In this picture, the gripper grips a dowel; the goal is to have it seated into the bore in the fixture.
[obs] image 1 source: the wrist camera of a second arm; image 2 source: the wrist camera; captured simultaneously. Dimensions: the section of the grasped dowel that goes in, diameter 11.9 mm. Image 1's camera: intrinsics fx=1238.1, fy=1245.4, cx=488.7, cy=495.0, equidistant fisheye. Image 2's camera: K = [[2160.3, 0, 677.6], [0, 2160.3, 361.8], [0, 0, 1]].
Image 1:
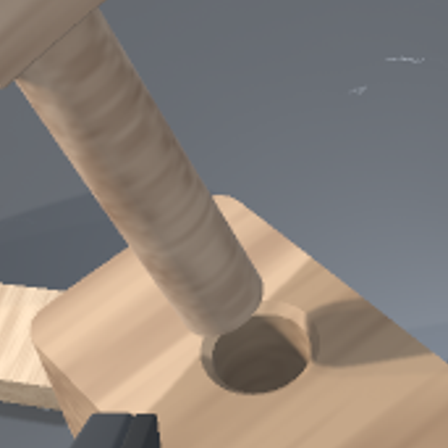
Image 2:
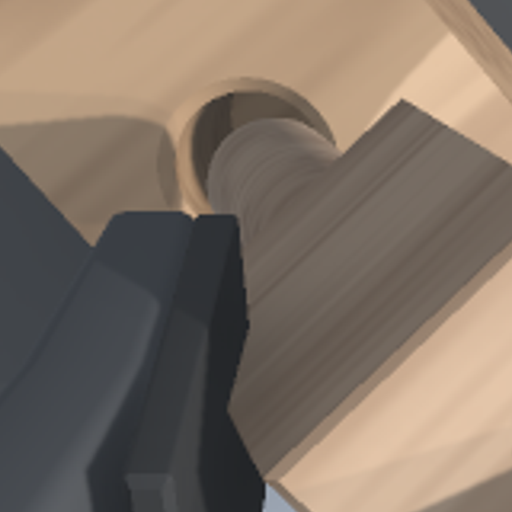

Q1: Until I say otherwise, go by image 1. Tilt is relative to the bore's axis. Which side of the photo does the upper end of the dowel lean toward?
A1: The left.
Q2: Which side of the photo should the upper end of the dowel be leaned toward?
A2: The right.
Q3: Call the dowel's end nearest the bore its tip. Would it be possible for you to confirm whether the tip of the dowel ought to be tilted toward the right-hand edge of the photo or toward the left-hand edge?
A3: It ought to be tilted toward the left-hand edge.
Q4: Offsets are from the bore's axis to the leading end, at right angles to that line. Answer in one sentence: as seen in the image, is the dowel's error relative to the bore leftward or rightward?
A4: Its error is leftward.
